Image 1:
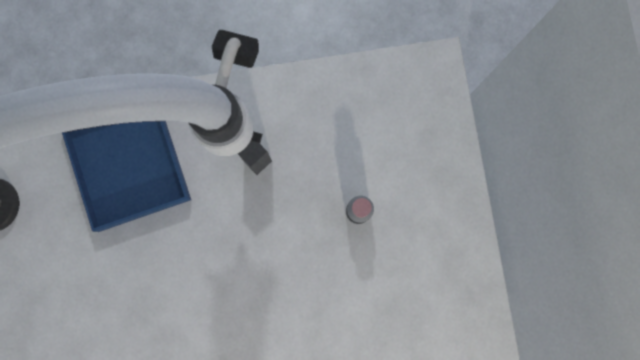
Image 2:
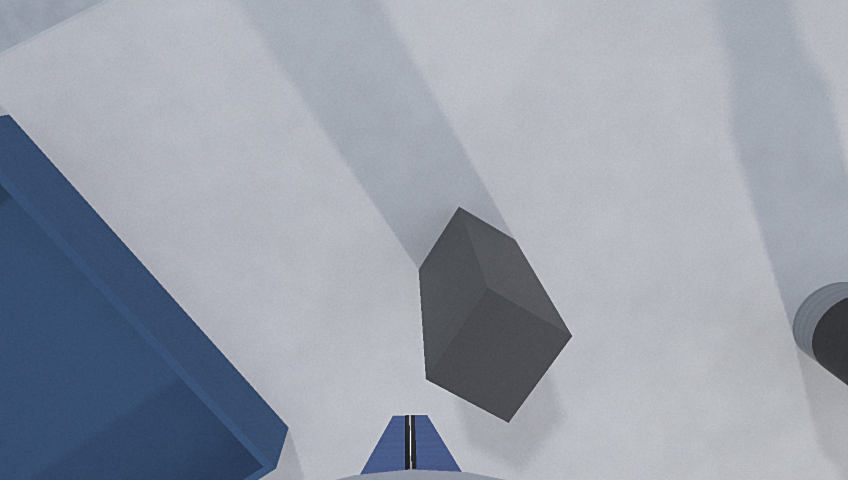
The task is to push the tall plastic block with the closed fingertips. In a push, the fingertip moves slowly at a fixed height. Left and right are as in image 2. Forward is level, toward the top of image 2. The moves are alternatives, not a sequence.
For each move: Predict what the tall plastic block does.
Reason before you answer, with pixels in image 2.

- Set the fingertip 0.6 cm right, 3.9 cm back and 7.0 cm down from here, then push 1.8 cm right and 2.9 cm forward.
Center of mass: [479, 295]
Path: [426, 417] to [480, 340]
The push is 8.0 cm up, and the edge of the base is 1.7 cm past the center of mass.
Tipping takes table friction over about 0.2, and most tables have more.
Answer: It starts to tip over.

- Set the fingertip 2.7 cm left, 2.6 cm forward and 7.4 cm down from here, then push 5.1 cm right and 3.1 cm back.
Center of mass: [479, 295]
Path: [325, 233] to [479, 319]
The push is 7.5 cm up, and the edge of the base is 1.5 cm past the center of mass.
Tipping takes table friction over about 0.2, and most tables have more.
Answer: It starts to tip over.
